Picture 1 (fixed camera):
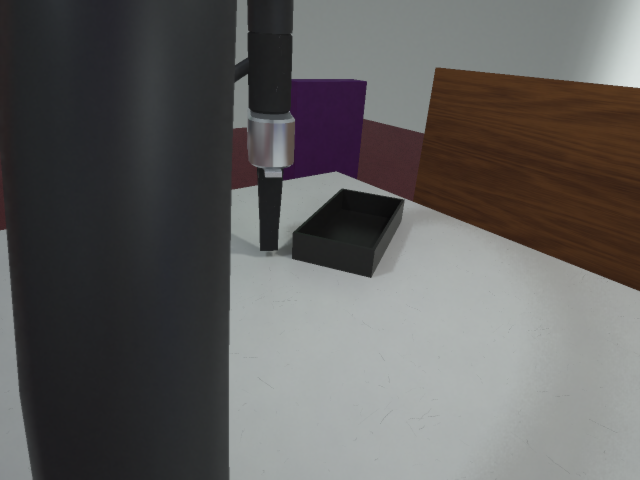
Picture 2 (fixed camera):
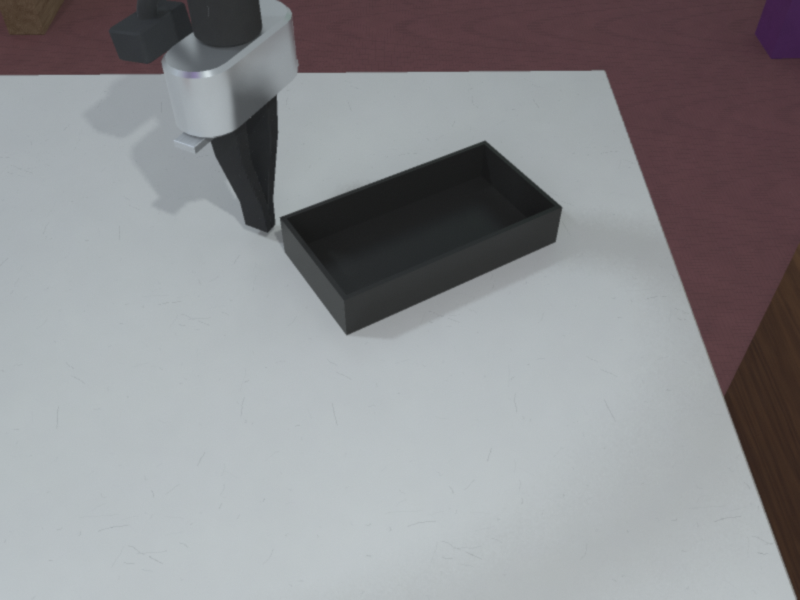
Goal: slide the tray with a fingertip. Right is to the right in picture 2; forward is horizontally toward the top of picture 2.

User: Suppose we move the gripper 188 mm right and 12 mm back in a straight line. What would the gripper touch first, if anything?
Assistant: The tray
